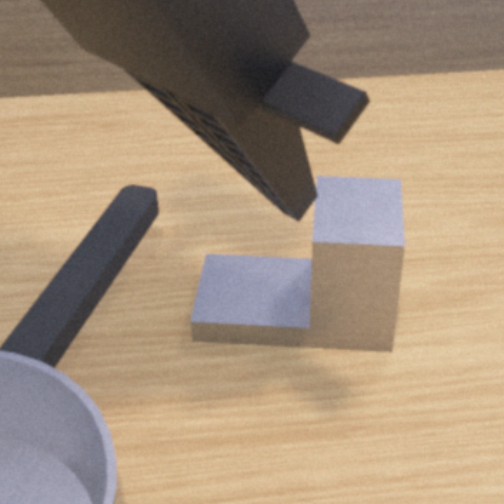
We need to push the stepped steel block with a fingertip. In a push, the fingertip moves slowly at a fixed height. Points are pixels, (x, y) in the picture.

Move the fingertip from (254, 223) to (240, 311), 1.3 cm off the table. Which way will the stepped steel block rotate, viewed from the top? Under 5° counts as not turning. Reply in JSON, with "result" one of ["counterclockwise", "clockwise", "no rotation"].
{"result": "counterclockwise"}
